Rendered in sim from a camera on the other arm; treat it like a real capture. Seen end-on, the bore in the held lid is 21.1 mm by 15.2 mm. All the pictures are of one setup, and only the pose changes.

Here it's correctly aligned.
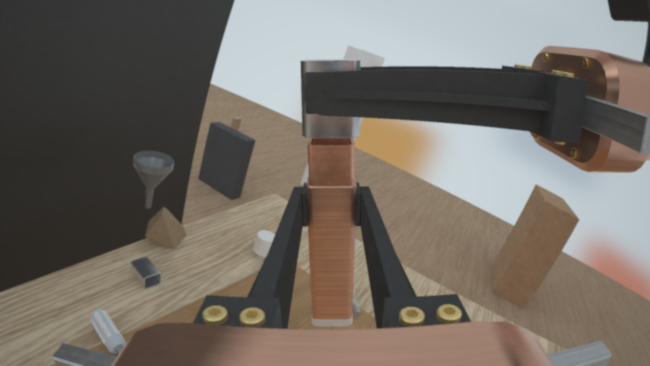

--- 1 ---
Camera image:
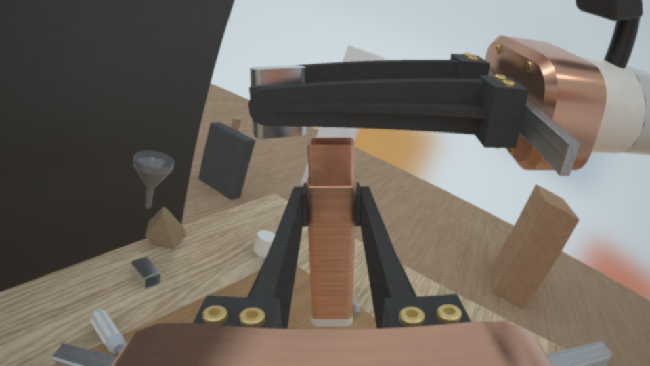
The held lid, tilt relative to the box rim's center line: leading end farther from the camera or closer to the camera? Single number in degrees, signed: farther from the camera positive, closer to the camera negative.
+1
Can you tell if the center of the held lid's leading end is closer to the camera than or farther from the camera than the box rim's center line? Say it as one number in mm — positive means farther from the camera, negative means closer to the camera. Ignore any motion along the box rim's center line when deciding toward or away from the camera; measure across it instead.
+17.0
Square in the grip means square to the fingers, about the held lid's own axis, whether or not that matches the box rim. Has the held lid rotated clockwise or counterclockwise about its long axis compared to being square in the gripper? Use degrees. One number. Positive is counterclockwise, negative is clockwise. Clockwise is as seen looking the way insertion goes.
+18
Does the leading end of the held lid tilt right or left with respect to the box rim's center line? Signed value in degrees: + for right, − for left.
-1
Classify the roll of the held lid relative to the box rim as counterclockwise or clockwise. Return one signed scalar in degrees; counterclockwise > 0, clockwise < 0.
+18
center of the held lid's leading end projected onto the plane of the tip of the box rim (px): [278, 134]

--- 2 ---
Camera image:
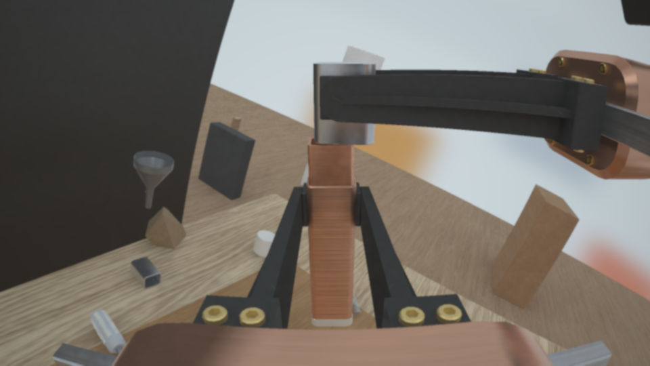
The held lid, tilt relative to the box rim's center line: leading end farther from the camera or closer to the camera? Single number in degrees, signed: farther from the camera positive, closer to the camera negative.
0
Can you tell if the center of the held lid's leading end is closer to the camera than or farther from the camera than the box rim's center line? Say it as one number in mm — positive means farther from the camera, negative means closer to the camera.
-6.7
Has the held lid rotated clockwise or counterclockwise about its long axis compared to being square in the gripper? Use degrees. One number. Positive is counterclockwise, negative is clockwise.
-7
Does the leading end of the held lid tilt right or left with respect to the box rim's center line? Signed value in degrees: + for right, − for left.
0
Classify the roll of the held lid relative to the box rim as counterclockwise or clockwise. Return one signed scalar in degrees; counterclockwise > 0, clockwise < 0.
-7
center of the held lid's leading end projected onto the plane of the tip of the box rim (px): [345, 145]

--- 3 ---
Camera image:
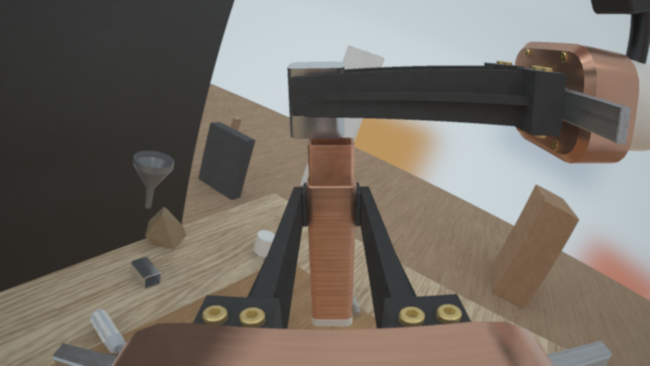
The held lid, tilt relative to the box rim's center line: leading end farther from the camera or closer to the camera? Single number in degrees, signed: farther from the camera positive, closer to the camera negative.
+7
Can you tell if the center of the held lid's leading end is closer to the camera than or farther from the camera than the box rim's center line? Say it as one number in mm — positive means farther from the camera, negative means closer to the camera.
+10.6
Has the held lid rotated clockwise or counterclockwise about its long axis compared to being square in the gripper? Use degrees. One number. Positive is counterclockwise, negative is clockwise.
0
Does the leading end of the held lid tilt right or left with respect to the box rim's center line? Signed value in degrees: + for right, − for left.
0
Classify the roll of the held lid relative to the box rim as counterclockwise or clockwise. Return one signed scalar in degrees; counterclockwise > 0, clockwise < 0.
0
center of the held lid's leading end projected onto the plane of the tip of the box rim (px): [317, 135]

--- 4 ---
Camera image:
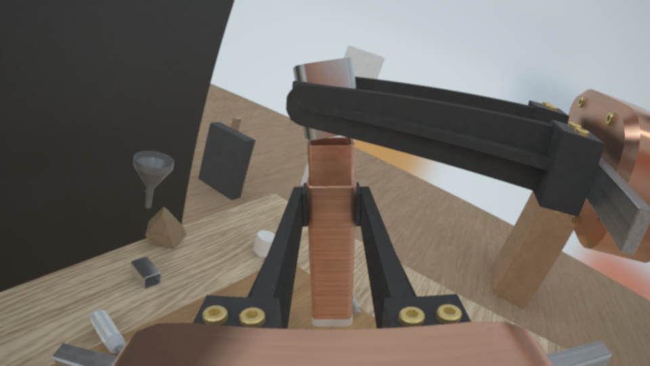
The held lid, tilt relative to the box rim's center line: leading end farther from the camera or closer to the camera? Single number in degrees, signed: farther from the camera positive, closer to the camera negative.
-6
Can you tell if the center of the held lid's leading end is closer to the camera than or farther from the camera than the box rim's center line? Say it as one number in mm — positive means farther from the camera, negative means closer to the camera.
+1.9
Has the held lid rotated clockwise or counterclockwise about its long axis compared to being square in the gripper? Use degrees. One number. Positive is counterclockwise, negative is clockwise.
+32
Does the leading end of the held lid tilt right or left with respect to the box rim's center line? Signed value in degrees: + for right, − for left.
+9
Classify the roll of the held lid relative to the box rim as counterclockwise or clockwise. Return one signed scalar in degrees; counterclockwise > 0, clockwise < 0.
+12
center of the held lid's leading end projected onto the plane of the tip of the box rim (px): [333, 140]

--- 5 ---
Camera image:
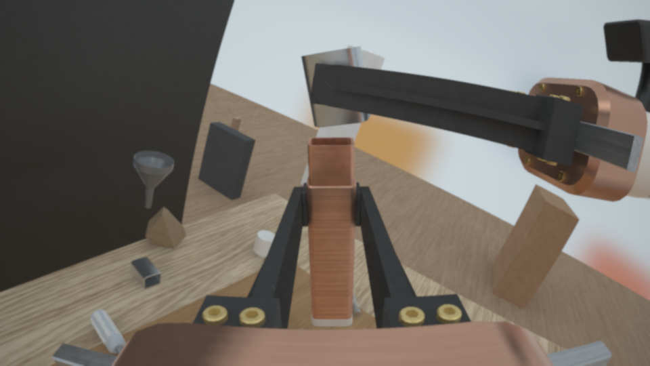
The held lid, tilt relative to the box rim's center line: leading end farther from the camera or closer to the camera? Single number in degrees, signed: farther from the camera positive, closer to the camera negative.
+1
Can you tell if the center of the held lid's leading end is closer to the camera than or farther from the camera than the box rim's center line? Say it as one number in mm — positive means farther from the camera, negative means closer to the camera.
+6.8
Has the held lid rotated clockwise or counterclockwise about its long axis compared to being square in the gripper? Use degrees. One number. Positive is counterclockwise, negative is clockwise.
-15
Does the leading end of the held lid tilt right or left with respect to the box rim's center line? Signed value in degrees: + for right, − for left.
+9
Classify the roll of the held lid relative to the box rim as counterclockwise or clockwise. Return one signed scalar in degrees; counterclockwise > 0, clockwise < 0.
-14
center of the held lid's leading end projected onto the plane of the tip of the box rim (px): [343, 137]

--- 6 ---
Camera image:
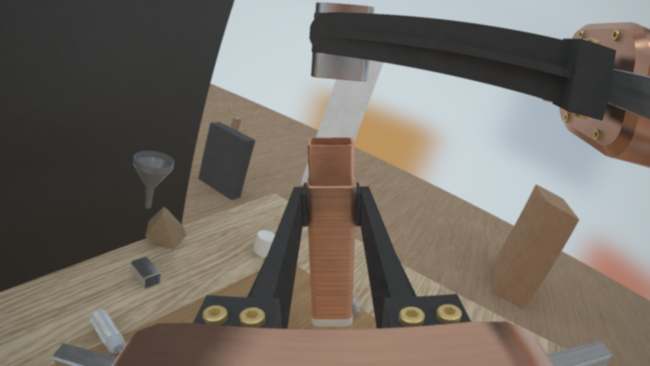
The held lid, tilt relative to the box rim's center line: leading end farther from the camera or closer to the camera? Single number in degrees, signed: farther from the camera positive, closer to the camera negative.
+2
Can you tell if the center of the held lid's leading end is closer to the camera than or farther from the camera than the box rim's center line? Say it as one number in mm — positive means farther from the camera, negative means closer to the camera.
+6.4
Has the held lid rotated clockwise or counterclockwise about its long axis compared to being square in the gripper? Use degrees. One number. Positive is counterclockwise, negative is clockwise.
+11
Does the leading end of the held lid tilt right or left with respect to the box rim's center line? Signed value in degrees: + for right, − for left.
-5
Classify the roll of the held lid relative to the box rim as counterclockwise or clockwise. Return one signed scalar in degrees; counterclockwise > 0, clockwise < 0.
-2
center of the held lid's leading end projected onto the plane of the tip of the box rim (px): [339, 137]

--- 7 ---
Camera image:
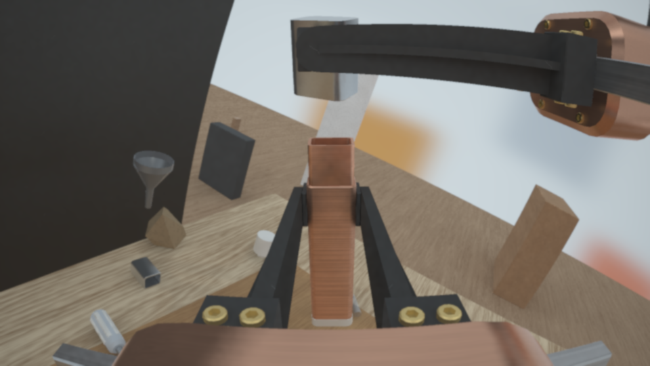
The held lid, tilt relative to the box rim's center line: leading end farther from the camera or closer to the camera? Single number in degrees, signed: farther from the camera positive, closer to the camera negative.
+10
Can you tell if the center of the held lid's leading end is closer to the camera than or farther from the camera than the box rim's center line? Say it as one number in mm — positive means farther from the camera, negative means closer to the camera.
+0.1
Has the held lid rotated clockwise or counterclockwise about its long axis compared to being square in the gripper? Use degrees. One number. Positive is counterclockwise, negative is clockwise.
-29
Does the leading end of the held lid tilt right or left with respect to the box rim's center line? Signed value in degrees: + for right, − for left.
0
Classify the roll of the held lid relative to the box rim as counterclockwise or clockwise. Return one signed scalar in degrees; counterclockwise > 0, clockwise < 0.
-29
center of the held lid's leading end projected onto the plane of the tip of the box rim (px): [326, 141]
